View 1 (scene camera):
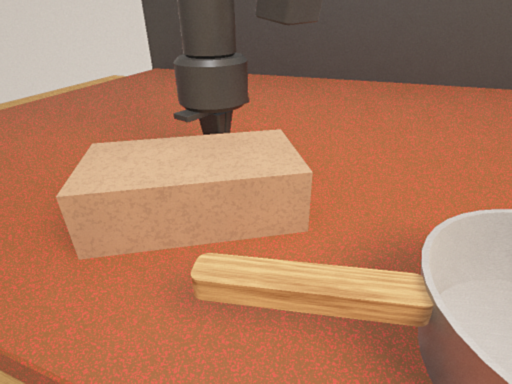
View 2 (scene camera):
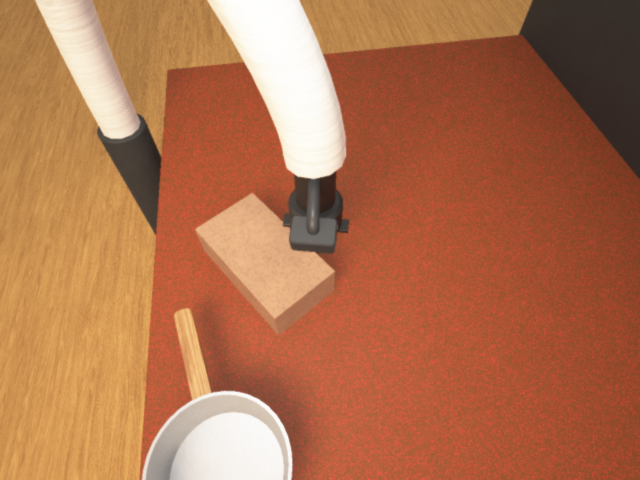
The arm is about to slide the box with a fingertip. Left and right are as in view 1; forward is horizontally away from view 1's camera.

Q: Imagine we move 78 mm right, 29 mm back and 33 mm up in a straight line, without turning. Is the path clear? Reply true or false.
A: false
